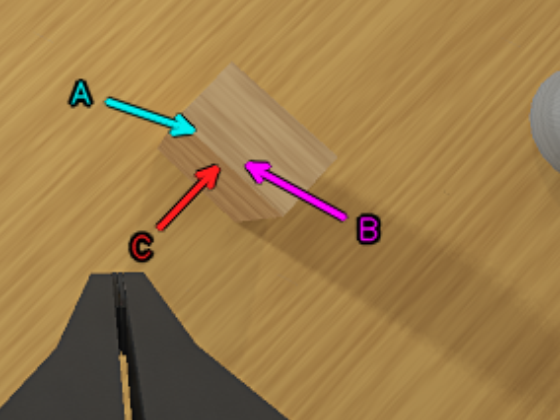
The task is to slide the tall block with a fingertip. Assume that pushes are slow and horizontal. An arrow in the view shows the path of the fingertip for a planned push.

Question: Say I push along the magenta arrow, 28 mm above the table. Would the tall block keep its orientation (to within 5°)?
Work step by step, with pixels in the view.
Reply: The push goes from (343, 217) to (249, 165).
In the view, it goes mostly left.
The center of mass is at (233, 152). Projected to the push's height, it's at (229, 154).
The push's line passes through the center of mass.
Pushing left, through the center of mass, slides it with almost no turn.
Answer: Yes
